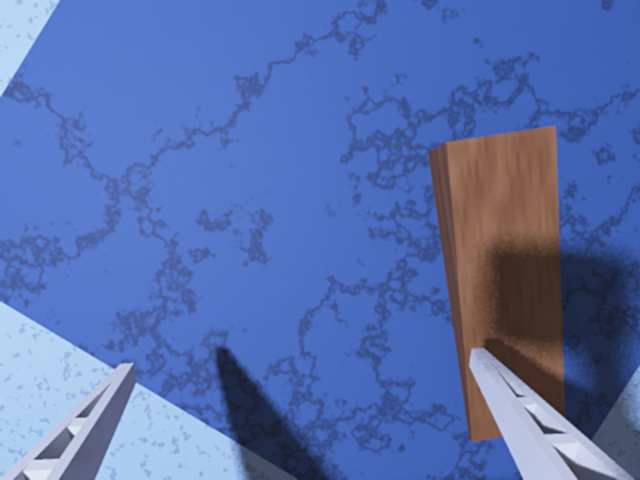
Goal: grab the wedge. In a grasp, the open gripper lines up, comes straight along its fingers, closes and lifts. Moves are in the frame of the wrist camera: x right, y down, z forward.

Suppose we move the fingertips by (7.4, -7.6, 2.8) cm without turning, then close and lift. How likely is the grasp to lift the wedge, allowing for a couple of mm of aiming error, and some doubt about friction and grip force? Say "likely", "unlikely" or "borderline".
borderline

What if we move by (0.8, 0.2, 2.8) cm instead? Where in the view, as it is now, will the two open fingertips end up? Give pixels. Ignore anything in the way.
(190, 352) and (464, 341)

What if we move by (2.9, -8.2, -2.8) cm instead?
(213, 40) and (636, 32)

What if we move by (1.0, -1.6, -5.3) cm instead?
(64, 369) and (629, 344)

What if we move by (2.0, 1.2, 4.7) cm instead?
(236, 367) and (481, 356)

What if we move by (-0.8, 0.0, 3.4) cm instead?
(152, 344) and (419, 333)

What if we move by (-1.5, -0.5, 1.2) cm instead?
(102, 345) and (411, 332)

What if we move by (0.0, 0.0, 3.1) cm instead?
(171, 346) and (442, 335)
